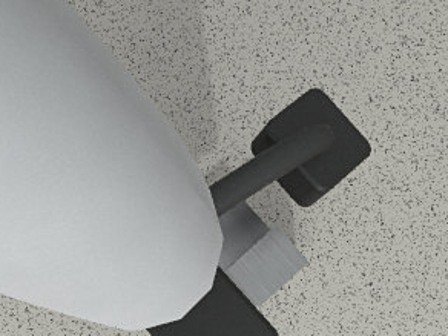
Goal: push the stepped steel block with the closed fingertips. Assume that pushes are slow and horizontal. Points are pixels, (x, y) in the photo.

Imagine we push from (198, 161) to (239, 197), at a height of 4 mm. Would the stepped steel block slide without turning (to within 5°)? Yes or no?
No
